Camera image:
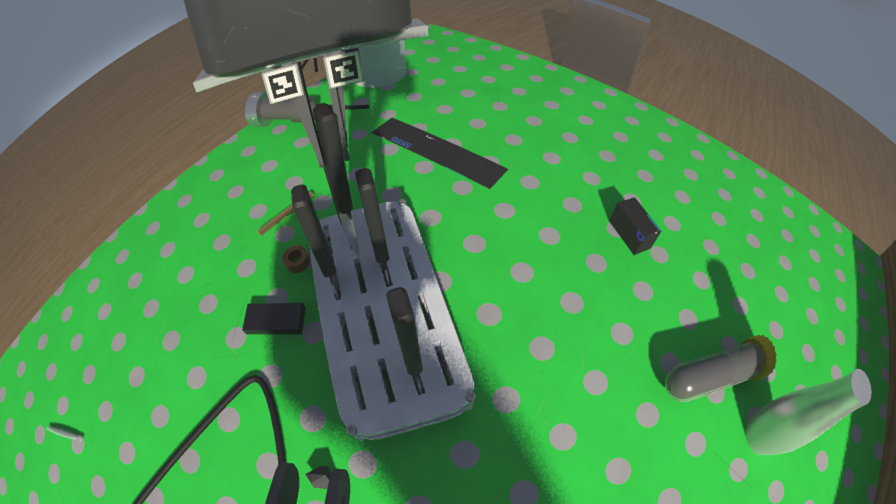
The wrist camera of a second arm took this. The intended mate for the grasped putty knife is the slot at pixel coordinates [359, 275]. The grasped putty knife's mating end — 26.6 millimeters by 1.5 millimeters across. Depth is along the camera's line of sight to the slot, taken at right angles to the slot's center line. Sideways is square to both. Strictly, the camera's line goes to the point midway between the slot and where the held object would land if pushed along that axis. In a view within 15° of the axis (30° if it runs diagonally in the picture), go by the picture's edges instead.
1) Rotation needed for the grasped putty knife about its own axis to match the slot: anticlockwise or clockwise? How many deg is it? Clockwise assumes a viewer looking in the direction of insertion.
14.3° clockwise
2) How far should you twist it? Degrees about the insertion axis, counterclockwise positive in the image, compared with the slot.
-14.3
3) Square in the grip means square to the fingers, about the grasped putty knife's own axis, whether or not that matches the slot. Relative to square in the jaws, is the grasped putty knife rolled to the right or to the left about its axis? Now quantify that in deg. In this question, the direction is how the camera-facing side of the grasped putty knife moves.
14.3° right
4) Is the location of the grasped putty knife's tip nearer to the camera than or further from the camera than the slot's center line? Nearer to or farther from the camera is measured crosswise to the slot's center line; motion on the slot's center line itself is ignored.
Further
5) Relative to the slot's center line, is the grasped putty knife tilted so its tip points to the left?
Yes
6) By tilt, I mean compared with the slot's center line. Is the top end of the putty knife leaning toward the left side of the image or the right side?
Right side
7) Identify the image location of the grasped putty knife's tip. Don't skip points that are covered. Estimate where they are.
(352,248)
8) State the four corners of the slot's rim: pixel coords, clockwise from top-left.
(353,259), (359,258), (366,291), (360,293)
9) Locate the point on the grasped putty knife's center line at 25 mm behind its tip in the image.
(347,225)
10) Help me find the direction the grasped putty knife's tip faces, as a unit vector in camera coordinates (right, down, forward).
[-0.05, 0.59, 0.80]
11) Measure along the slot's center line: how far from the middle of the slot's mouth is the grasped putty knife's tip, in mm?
10.4 mm
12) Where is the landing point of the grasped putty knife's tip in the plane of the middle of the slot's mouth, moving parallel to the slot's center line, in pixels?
(355,257)
